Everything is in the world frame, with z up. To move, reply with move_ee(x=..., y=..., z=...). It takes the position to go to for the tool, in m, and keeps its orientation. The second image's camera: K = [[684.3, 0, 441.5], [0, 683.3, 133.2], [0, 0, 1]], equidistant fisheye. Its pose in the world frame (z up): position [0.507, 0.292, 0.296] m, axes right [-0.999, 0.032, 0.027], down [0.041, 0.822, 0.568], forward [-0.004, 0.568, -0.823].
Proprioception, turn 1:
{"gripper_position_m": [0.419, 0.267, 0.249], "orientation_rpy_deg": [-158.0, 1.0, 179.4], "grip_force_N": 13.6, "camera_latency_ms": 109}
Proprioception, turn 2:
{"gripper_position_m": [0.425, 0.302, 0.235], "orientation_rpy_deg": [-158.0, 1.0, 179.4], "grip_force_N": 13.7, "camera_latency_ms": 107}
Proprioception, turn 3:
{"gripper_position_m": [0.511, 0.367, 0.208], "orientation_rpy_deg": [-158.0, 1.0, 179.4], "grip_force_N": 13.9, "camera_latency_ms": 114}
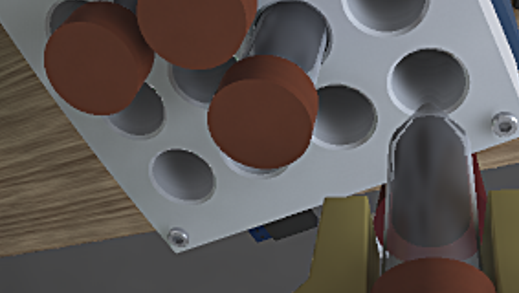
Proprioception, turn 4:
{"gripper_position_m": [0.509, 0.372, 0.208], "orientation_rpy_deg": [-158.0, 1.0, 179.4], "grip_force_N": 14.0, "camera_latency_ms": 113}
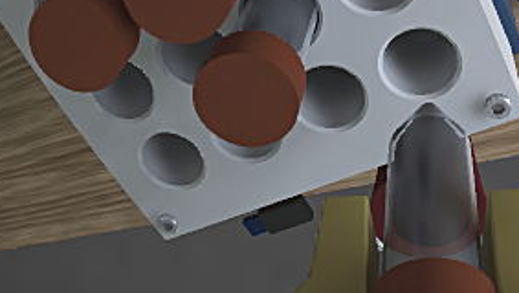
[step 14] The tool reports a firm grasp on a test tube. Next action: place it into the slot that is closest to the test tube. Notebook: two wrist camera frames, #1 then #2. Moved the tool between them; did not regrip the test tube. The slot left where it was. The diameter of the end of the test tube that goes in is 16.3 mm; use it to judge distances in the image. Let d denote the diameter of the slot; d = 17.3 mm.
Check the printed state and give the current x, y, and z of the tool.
[0.509, 0.372, 0.208]

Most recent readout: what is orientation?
[-158.0, 1.0, 179.4]
